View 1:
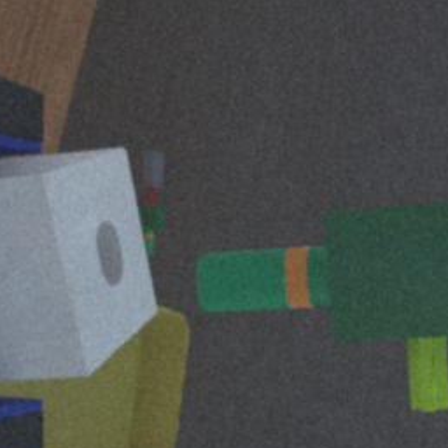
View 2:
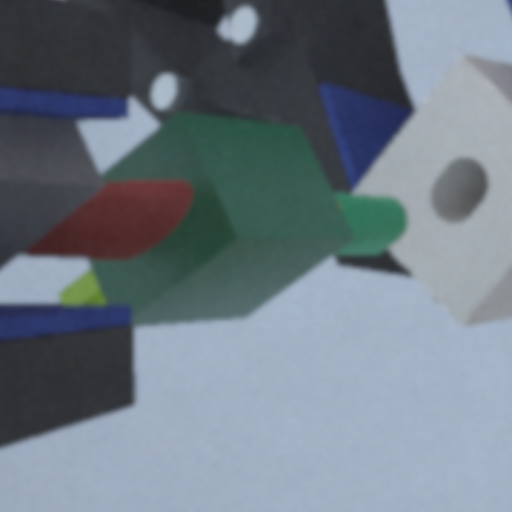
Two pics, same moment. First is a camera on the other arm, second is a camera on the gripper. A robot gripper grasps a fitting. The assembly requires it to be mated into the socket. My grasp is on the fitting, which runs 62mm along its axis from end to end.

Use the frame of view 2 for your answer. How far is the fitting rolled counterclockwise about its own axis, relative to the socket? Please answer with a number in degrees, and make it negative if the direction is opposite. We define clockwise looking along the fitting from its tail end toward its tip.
-16
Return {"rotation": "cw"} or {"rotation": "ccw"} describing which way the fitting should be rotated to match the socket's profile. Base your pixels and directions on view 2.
{"rotation": "ccw"}
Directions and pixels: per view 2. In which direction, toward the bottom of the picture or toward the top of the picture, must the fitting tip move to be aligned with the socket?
Up
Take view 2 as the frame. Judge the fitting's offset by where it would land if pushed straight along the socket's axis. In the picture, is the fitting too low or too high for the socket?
It's too low in the picture.
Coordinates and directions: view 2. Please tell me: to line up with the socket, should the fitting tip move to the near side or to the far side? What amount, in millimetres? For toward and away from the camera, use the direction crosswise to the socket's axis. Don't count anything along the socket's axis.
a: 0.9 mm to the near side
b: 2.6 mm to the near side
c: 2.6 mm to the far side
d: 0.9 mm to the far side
b
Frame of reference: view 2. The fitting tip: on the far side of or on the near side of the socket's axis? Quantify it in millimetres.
Far side, 2.6 mm
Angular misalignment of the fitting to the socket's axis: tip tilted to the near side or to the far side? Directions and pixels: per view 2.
Near side
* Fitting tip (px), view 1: (204, 282)
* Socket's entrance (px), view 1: (110, 253)
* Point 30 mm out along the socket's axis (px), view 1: (376, 232)
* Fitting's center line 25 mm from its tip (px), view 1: (426, 270)
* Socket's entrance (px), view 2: (459, 190)
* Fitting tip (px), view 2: (382, 225)
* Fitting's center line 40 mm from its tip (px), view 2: (24, 218)
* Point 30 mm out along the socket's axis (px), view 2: (269, 187)
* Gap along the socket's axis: 10.0 mm
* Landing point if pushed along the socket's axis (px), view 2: (437, 223)
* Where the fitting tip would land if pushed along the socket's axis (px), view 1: (119, 288)
